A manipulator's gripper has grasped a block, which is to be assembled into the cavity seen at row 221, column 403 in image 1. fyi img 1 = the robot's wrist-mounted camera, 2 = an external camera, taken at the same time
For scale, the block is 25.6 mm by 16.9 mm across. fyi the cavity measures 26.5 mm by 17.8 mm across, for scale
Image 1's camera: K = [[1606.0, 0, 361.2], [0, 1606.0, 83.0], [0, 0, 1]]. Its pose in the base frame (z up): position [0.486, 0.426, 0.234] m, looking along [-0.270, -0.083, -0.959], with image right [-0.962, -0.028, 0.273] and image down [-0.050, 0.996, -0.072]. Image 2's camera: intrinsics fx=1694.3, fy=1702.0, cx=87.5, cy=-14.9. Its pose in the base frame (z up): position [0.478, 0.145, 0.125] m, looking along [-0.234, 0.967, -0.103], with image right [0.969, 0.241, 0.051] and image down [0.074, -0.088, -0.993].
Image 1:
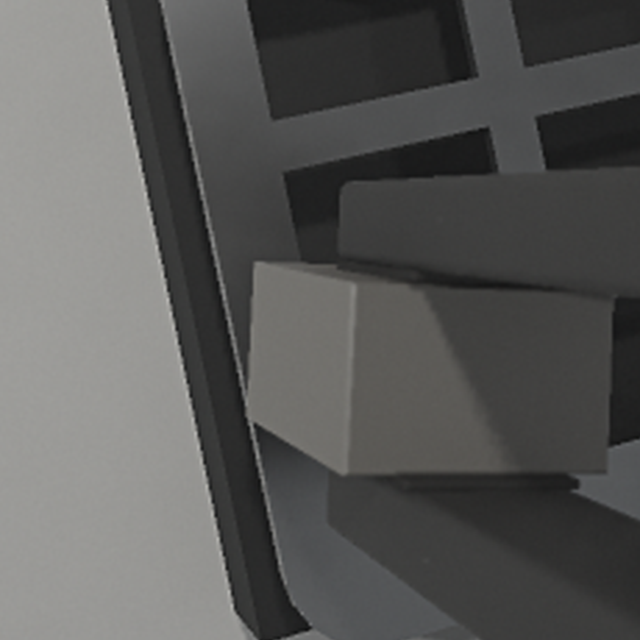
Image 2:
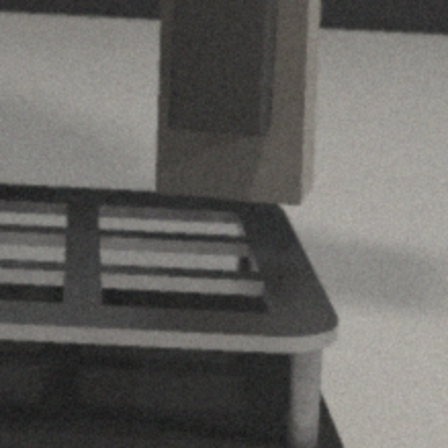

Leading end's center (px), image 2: (235, 191)
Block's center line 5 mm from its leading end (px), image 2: (236, 163)
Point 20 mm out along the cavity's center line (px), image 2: (184, 138)
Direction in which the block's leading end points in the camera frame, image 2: [-0.03, 1.00, 0.08]
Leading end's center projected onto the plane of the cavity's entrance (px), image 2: (232, 240)
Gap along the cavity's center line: 8.9 mm
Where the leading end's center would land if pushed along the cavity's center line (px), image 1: (340, 334)
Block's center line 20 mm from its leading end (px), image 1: (420, 360)
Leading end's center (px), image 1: (360, 341)
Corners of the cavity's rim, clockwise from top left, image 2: (99, 236), (249, 244), (259, 271), (101, 263)
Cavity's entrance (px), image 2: (177, 253)
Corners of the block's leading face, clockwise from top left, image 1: (253, 261), (469, 268), (464, 417), (245, 416)
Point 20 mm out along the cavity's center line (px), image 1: (458, 223)
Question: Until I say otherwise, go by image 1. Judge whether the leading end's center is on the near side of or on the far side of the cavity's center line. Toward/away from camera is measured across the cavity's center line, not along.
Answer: Near side
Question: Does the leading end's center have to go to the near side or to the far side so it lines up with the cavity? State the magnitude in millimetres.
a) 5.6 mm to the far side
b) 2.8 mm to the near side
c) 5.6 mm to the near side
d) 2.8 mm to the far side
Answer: a
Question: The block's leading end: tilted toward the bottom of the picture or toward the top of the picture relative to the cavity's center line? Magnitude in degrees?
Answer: 1 degree up
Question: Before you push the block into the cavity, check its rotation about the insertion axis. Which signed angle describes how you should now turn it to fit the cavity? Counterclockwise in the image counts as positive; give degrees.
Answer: +15°
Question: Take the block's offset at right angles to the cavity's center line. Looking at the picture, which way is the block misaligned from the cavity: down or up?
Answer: Down
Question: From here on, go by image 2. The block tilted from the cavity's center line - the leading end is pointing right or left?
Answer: Right
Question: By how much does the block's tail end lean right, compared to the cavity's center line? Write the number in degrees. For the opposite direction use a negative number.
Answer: -2
